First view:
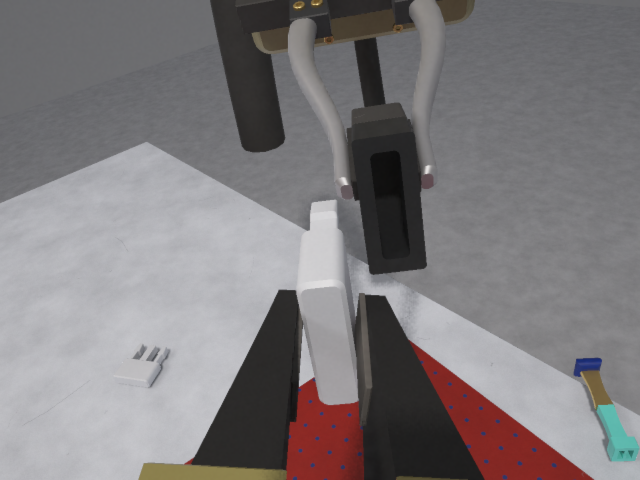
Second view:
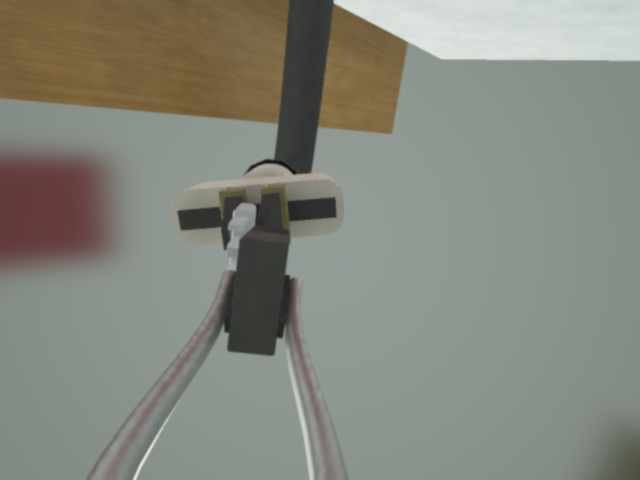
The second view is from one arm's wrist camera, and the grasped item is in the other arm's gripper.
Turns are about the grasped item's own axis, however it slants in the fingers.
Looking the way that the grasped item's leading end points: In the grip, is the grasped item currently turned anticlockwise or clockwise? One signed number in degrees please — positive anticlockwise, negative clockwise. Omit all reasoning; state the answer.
12
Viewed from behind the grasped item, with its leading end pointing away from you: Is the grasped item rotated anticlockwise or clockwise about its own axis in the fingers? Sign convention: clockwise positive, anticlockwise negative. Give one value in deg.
-12
